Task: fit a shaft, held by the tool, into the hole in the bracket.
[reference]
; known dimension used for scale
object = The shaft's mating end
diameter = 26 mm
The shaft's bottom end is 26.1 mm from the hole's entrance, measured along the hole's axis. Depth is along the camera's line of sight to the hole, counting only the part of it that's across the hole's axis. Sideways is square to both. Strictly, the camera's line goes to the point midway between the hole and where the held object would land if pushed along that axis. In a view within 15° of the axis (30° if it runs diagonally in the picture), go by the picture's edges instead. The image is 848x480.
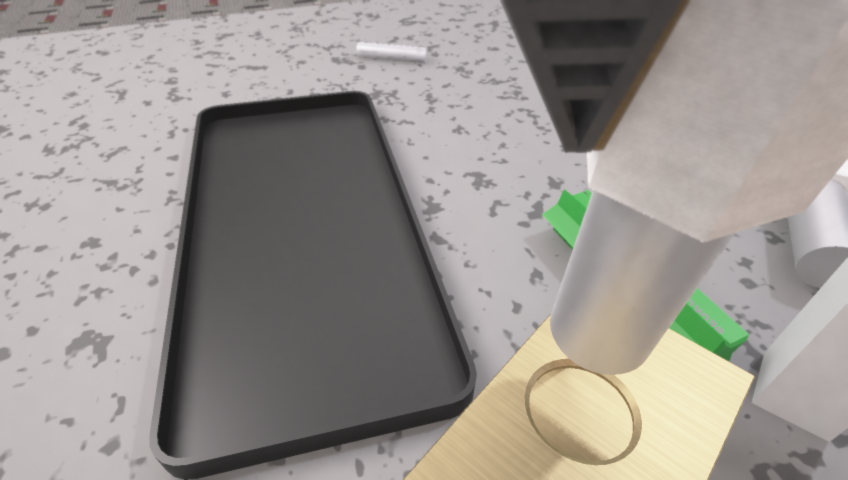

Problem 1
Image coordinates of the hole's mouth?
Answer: [582, 407]
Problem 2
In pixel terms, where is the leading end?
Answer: [600, 329]
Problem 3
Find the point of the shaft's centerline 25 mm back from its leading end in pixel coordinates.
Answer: [629, 271]
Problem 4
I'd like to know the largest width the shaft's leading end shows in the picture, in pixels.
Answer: 107
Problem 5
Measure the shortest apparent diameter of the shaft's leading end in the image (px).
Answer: 80
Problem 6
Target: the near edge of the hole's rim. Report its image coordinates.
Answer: [563, 449]
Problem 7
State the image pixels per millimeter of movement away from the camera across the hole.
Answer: 2.9
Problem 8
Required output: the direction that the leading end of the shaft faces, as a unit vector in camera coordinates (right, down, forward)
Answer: [0.03, 0.66, 0.76]
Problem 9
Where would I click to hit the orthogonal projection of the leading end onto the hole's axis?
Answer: [607, 356]
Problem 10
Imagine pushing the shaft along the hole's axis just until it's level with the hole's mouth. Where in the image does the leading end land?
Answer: [577, 381]
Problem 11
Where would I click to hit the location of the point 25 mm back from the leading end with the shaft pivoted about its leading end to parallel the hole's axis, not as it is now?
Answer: [629, 263]
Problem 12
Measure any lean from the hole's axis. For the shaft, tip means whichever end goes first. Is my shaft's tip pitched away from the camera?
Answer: Yes.
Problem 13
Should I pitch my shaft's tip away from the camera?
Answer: No.
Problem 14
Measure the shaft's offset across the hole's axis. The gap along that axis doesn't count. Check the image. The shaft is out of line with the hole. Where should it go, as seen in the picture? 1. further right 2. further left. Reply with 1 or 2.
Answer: 1
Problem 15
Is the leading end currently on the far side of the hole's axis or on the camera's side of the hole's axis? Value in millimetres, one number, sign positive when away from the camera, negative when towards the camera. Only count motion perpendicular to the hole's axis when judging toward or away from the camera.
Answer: 7
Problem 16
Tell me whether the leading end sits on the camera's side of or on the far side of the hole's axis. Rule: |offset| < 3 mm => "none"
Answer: Far side
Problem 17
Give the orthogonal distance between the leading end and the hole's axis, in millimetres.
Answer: 8
